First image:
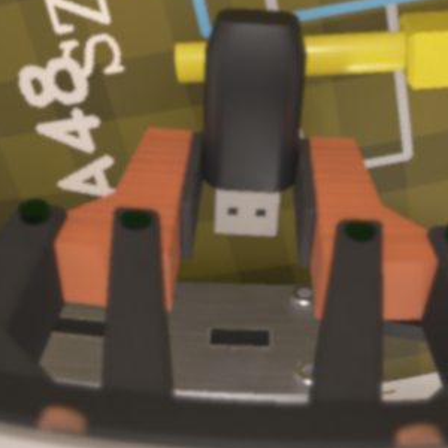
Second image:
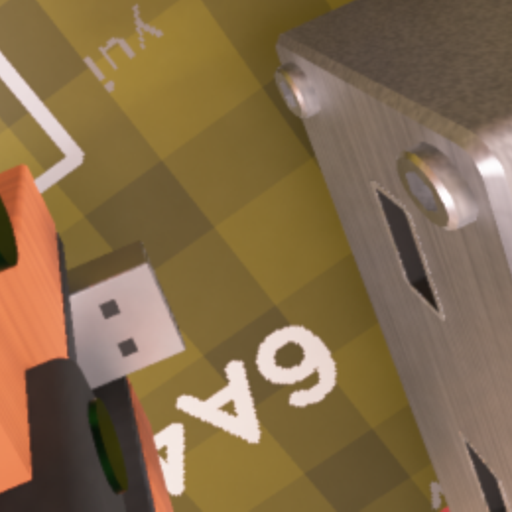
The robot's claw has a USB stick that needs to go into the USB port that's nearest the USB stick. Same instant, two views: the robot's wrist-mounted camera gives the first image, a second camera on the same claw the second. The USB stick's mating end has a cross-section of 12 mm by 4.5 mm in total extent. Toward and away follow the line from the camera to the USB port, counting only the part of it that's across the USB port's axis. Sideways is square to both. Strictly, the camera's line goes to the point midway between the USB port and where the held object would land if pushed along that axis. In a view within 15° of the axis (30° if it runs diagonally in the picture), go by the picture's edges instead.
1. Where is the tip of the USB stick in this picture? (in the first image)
(245, 228)
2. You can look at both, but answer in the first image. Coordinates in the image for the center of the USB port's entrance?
(239, 337)
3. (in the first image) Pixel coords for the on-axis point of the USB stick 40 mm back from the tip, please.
(256, 37)
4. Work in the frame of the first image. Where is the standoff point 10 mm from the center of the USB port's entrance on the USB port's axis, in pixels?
(240, 304)
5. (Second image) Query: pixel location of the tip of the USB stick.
(163, 293)
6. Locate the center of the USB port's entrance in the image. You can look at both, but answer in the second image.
(407, 249)
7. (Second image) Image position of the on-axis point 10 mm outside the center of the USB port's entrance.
(312, 292)
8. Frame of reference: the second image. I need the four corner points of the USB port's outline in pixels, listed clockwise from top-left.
(374, 186), (405, 210), (440, 314), (409, 282)
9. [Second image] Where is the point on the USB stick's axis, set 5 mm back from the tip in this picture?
(121, 311)
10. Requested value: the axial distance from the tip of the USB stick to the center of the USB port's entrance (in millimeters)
24 mm
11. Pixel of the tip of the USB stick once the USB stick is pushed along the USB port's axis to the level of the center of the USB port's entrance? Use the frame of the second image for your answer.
(361, 203)
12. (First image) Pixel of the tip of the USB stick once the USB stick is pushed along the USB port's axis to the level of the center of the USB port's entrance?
(244, 312)
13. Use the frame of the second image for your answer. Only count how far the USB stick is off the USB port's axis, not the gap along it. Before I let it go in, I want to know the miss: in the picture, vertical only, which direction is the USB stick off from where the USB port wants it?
Up
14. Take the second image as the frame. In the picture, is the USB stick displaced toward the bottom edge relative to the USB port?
No
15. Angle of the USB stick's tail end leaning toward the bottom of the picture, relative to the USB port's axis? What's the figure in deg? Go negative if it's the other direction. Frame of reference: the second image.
-1
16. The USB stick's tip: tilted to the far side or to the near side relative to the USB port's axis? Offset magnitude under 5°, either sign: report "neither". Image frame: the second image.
neither
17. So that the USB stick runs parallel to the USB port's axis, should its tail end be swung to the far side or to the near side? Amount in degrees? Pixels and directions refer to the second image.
Far side, 1°
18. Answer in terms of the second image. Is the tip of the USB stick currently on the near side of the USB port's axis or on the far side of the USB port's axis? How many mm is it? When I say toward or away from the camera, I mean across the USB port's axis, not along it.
Far side, 5 mm
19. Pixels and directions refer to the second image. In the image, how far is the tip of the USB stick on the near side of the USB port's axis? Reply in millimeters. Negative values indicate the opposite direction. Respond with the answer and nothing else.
-5
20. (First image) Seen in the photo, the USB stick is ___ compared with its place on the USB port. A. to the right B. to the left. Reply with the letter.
A
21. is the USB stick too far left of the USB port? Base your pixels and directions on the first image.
no
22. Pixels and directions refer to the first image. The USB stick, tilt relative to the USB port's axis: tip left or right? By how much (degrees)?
Left, 2°
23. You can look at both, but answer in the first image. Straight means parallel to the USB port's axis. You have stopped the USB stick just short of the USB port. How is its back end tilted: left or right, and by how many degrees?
Right, 2°
